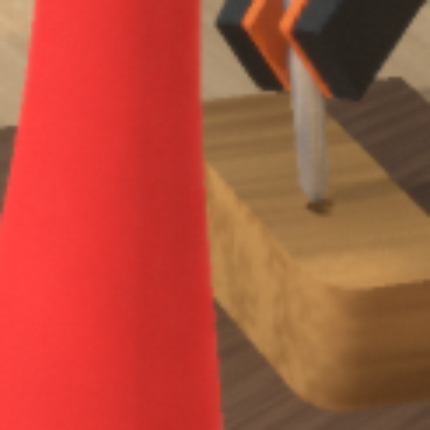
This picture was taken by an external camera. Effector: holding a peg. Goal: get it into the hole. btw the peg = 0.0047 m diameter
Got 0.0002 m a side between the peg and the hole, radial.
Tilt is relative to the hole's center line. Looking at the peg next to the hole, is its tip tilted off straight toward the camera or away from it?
Its tip is tilted off toward the camera.
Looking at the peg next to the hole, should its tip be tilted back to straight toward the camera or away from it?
Its tip should be tilted back away from the camera.
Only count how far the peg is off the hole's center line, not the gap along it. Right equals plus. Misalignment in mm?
-1.1 mm
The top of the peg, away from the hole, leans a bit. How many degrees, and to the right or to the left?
9° to the left
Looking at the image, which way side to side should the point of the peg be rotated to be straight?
Left
